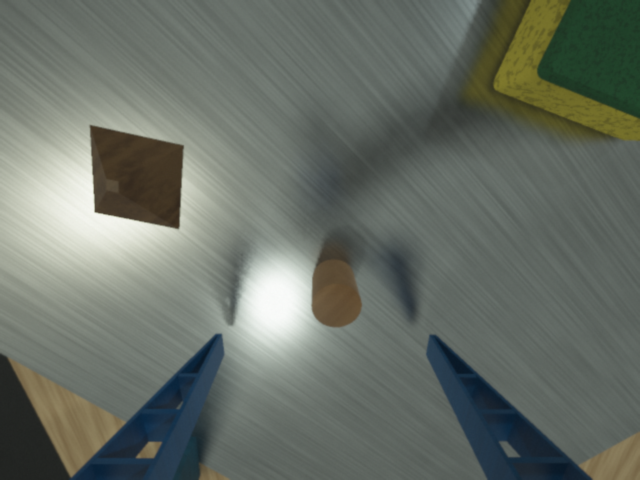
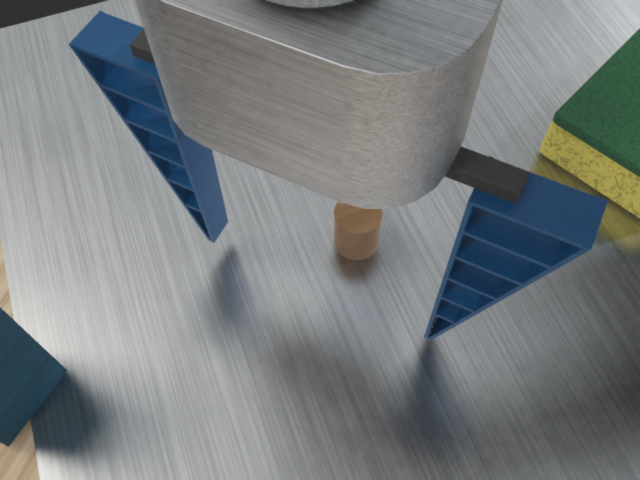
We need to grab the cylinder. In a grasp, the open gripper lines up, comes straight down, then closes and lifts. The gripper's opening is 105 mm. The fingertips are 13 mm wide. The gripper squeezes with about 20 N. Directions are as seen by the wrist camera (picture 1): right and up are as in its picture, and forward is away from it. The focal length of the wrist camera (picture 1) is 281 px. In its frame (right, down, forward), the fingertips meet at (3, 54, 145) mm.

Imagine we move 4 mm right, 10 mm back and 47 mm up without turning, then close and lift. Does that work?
No

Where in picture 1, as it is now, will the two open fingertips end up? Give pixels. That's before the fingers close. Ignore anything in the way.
(225, 252) and (444, 254)

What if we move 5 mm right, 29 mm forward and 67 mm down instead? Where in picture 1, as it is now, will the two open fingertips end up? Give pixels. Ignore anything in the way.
(248, 435) and (417, 435)

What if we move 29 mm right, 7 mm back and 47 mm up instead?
(278, 252) and (492, 254)

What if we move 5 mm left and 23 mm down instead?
(212, 388) and (416, 388)
